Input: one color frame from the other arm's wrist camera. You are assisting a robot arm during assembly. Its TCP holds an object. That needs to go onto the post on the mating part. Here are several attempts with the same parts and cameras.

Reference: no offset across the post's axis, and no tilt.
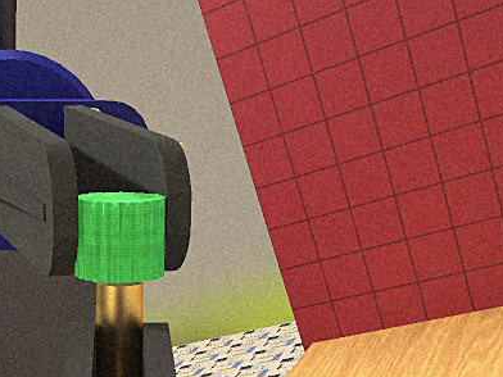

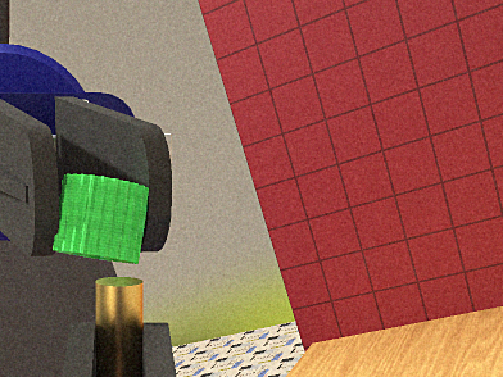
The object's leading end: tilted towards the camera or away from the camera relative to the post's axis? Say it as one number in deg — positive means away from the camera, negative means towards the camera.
-13

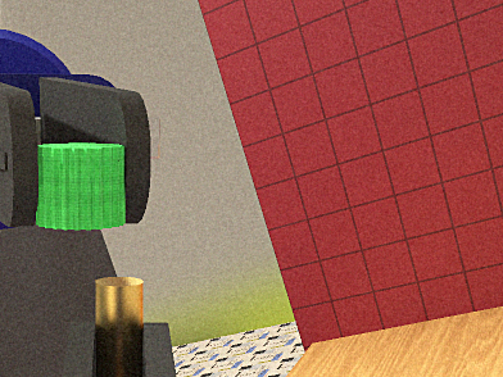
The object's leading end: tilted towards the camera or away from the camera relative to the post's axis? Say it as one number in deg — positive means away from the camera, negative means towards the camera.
0

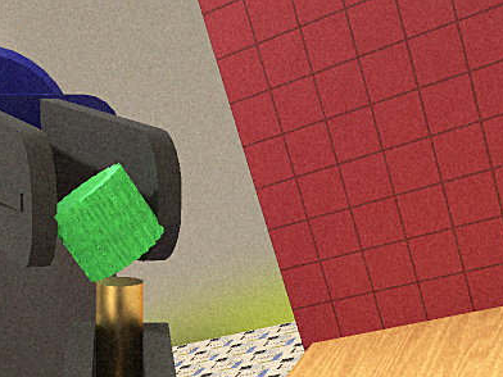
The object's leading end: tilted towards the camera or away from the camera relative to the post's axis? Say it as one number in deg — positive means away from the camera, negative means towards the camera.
5

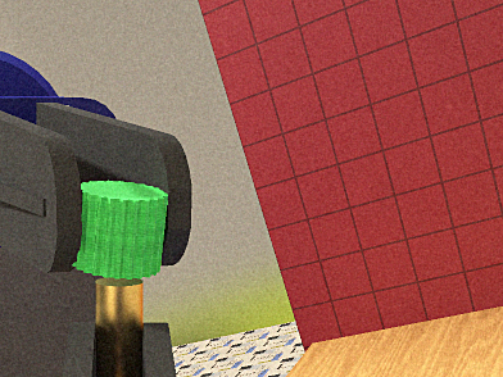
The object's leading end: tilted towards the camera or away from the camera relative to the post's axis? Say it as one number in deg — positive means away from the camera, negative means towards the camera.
5

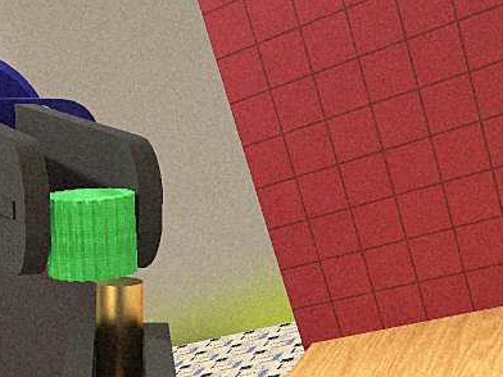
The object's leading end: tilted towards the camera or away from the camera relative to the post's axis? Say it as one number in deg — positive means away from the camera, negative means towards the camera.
1

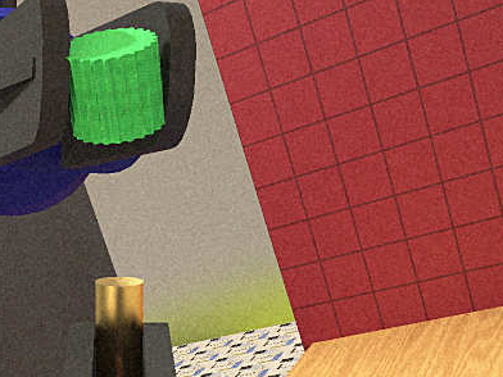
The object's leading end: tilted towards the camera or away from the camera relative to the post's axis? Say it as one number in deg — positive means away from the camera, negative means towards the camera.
19

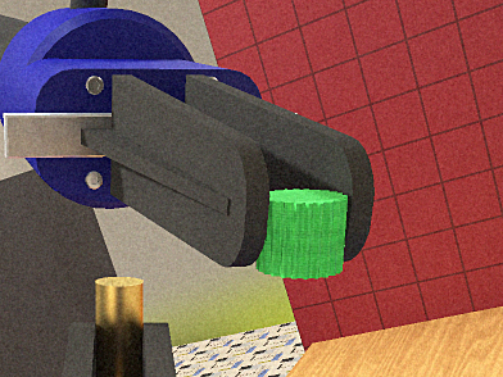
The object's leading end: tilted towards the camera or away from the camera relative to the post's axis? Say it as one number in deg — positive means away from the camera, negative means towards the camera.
3
